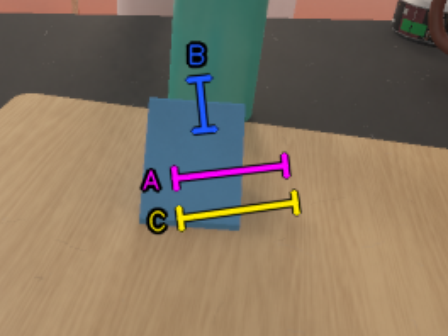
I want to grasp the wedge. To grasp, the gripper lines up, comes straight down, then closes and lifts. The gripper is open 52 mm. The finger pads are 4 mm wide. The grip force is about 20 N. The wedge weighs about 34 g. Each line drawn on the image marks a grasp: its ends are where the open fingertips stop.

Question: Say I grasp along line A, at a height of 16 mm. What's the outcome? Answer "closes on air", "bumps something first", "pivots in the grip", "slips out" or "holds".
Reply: bumps something first
